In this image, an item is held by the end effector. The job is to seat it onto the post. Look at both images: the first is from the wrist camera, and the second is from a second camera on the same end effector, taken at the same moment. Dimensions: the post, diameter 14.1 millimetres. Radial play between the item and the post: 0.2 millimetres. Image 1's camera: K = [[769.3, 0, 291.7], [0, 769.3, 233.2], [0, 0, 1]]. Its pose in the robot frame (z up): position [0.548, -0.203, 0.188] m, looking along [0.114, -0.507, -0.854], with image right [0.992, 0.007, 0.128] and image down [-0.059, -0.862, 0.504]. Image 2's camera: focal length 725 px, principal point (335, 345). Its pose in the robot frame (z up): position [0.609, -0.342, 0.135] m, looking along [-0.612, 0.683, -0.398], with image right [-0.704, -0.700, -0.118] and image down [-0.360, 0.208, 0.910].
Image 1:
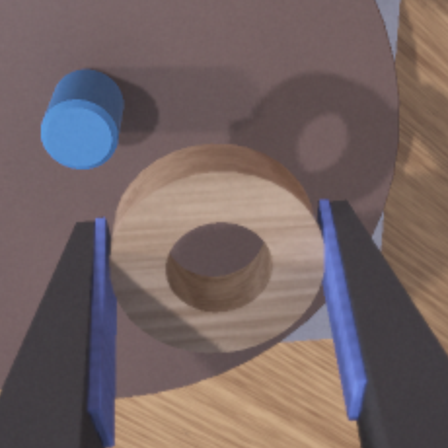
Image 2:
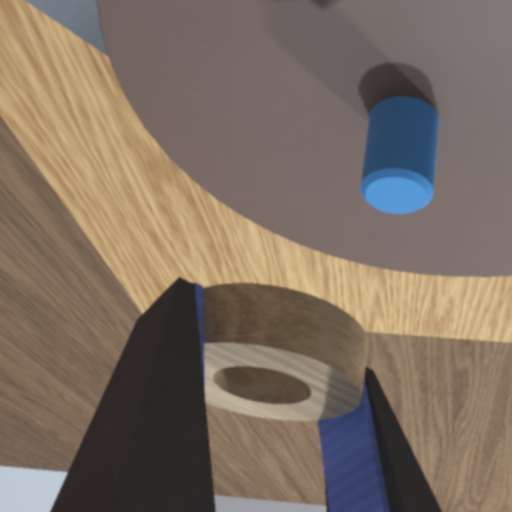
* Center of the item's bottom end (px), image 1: (215, 234)
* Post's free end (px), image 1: (79, 137)
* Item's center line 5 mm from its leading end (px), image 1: (217, 252)
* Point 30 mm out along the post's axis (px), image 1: (57, 215)
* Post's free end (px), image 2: (396, 196)
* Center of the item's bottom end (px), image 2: (272, 330)
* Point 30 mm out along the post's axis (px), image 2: (381, 336)
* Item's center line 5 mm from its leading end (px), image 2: (267, 360)
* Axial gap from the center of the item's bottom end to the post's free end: 38.6 mm
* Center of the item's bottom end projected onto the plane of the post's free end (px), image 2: (306, 129)
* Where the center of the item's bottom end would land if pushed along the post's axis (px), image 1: (206, 131)
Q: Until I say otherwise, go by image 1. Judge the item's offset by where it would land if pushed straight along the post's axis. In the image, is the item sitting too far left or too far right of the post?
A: Right
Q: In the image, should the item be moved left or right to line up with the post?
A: Left
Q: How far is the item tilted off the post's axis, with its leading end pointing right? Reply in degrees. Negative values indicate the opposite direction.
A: -1
